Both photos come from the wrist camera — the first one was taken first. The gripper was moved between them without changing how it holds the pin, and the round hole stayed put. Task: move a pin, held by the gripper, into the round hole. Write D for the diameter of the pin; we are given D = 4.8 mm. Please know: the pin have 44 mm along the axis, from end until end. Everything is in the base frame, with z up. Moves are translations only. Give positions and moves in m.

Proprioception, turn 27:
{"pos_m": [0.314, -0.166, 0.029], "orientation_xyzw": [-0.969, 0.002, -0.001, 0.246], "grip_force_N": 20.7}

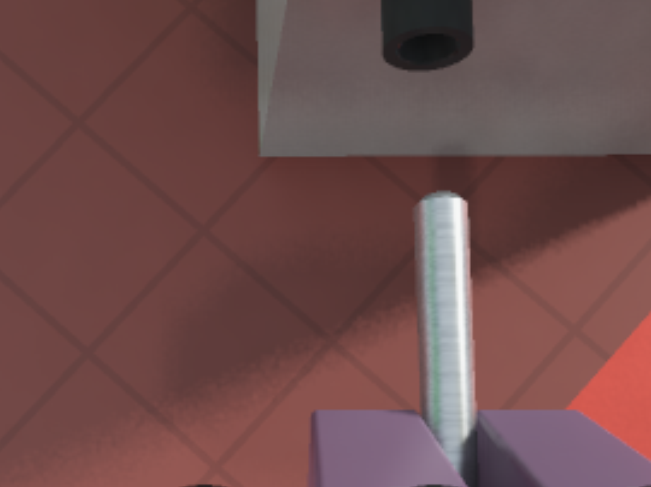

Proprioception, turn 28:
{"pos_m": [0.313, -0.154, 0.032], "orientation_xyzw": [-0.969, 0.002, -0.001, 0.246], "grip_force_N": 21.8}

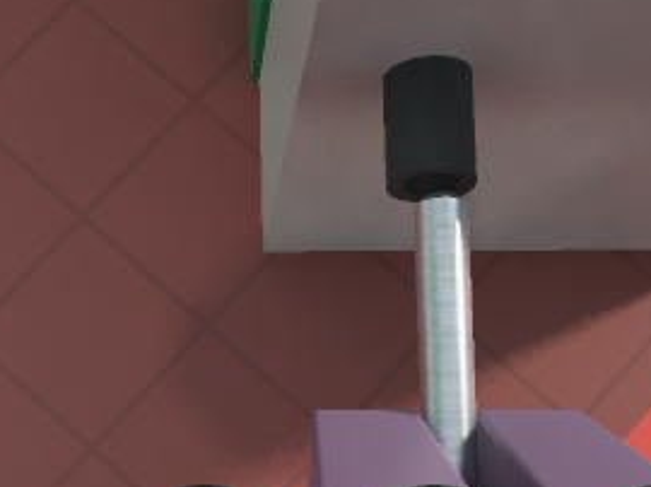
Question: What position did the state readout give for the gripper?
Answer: [0.313, -0.154, 0.032]
